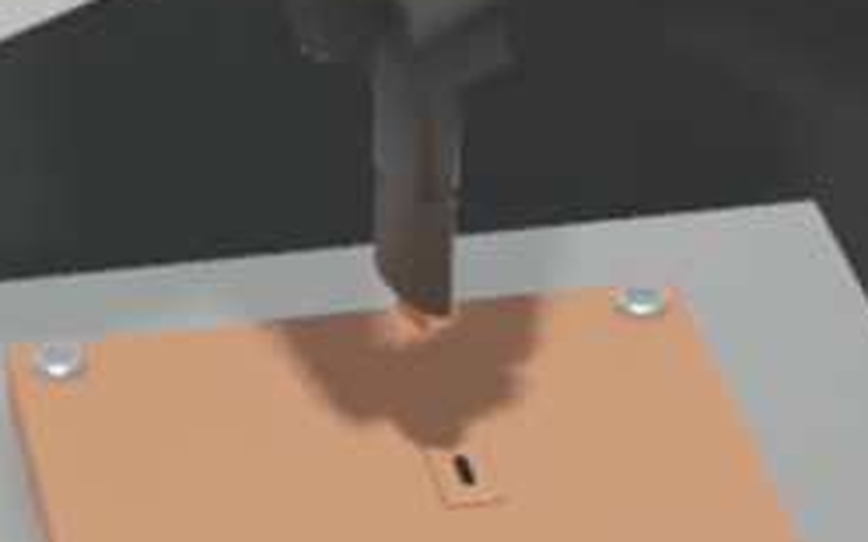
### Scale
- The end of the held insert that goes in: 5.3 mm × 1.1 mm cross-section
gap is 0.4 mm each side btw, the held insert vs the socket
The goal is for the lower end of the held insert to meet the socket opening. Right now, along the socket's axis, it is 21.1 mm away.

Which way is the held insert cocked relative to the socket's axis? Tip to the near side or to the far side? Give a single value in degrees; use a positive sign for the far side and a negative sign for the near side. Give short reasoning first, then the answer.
If it were straight, the held insert would be seen about 56° from end-on
It's seen about 45° from end-on
Its tail end leans 56 - 45 = 11° to the near side, so its tip points to the far side
Final answer: 11
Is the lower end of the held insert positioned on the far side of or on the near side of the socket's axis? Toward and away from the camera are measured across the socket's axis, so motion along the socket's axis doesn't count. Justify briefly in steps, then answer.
Tip at (411, 317), socket at (464, 470)
Gap along the axis ≈ 21.1 mm
Pushed straight in, it lands at (407, 474)
Its miss has a component of 5.7 px to the near side
Scale that way ≈ 5.18 px/mm
Offset = 5.7 / 5.18 = 1.1 mm
Final answer: near side
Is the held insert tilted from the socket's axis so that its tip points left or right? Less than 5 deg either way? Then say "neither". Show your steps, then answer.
Tip at (411, 317)
30 mm back along its center line: (416, 114)
If it were straight, that would be at (418, 81)
The difference has a component of 0.5 px left
At about 9.51 px/mm, that's 0.5 / 9.51 = 0.1 mm
Its tail end leans asin(0.1 / 30) = 0° that way
Final answer: neither
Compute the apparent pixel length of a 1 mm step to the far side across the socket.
5.2
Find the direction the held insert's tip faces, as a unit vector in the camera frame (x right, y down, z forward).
[0.01, 0.69, 0.72]
